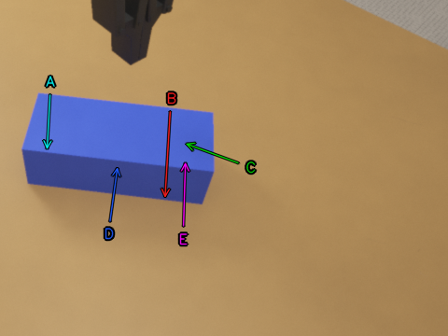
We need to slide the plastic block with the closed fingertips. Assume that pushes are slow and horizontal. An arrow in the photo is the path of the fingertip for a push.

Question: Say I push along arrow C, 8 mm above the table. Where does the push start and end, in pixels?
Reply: From (238, 162) to (186, 144)

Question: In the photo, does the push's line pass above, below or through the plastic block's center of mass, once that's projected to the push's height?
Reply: Above it

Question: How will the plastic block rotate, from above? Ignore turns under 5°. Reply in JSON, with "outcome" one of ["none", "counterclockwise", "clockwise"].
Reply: {"outcome": "counterclockwise"}
